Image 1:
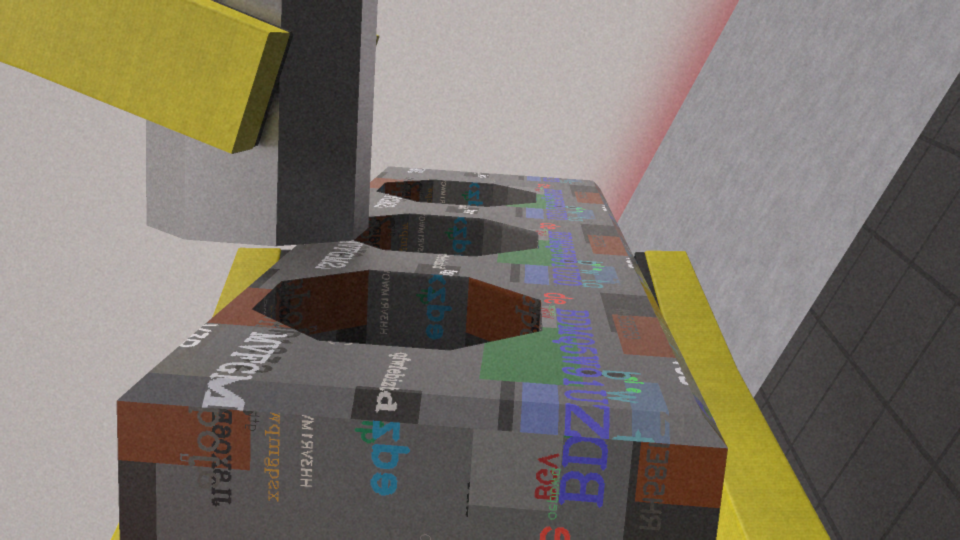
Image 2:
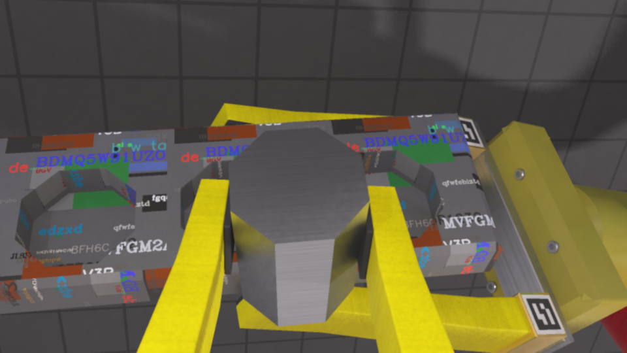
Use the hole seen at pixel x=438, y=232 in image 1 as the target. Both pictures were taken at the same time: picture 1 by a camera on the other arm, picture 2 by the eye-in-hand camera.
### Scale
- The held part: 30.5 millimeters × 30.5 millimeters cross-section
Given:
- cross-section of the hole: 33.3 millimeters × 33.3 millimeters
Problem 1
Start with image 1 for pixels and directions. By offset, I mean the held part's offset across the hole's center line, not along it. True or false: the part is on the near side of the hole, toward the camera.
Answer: True

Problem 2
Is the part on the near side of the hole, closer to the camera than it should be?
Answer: Yes

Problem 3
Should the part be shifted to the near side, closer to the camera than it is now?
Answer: No

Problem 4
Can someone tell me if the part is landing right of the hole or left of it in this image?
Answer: It's landing left of it.

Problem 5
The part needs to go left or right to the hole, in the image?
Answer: Right

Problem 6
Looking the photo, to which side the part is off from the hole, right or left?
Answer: Left

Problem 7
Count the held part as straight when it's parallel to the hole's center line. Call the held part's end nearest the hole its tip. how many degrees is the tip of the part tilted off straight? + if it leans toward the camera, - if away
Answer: +2°
